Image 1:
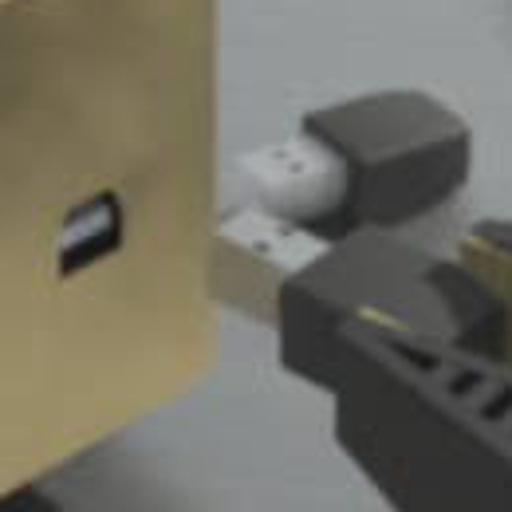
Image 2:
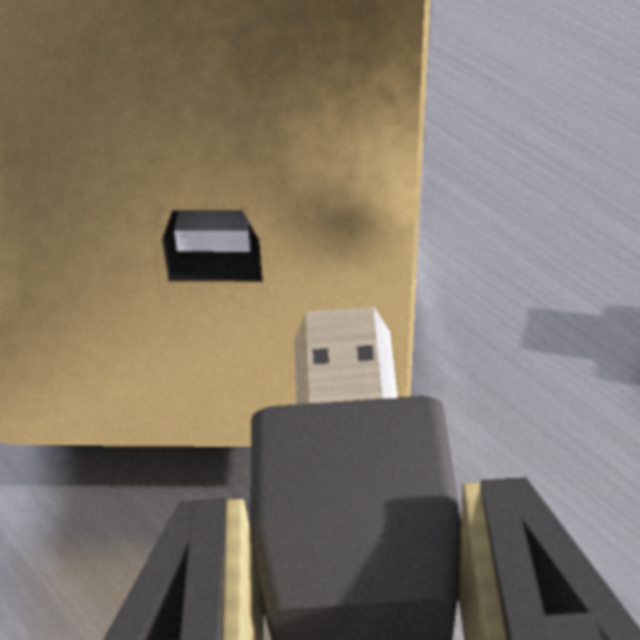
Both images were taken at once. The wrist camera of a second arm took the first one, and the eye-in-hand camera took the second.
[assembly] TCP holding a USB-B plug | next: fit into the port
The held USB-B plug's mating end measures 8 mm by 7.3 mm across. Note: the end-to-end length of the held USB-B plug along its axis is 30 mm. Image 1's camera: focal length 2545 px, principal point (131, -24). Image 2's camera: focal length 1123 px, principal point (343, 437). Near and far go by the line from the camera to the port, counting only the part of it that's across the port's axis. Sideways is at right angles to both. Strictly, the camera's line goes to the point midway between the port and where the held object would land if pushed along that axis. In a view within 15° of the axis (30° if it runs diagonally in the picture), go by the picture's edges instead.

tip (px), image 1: (231, 248)
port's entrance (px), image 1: (90, 231)
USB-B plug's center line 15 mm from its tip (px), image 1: (346, 305)
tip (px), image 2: (342, 340)
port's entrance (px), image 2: (211, 246)
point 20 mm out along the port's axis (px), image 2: (185, 411)
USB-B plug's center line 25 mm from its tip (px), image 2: (359, 583)
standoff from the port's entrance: 8.4 mm
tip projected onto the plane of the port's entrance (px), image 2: (343, 276)
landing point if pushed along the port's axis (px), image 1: (174, 215)
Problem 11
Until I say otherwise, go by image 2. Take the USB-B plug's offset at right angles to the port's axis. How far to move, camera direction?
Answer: 1.9 mm toward the camera.
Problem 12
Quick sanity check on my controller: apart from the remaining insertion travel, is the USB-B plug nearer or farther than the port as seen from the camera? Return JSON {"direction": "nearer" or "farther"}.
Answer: {"direction": "farther"}
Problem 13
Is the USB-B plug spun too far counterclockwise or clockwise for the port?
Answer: Counterclockwise
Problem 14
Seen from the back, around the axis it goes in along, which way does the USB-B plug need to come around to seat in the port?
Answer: Clockwise
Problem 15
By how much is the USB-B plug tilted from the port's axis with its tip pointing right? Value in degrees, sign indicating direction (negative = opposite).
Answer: -4
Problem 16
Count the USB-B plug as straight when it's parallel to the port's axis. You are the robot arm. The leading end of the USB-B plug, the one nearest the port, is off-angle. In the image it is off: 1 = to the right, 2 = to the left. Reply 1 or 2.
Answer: 2
